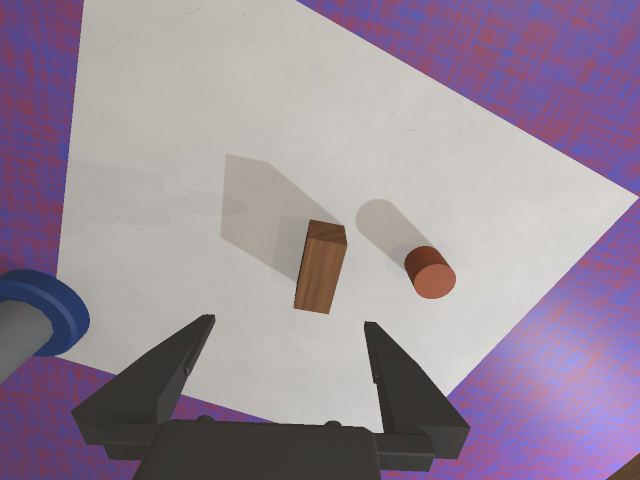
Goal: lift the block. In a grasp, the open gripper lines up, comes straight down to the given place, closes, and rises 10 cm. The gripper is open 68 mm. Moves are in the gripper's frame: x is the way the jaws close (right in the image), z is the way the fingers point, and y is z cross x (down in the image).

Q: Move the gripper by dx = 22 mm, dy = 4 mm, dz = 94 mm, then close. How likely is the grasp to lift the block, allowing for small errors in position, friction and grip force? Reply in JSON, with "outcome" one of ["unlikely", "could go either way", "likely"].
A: {"outcome": "could go either way"}

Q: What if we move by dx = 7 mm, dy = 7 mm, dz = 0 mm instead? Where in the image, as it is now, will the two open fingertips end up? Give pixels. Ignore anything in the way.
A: [232, 330] and [377, 336]

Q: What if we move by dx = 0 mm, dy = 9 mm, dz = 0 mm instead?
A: [217, 332] and [361, 338]

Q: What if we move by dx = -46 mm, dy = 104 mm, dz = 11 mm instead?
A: [164, 432] and [271, 436]

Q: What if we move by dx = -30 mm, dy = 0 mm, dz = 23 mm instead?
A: [171, 286] and [301, 292]
